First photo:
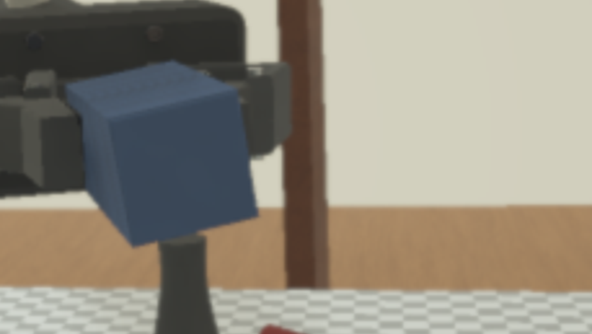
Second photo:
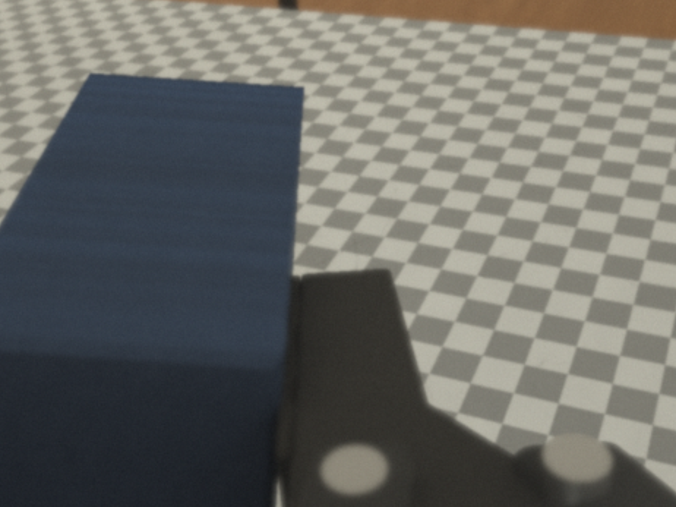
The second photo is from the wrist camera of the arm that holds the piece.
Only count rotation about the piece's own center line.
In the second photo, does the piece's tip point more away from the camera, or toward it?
away
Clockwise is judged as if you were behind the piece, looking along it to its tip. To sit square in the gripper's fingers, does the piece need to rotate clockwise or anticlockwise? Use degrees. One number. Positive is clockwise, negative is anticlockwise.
-9
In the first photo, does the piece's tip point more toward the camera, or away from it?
toward
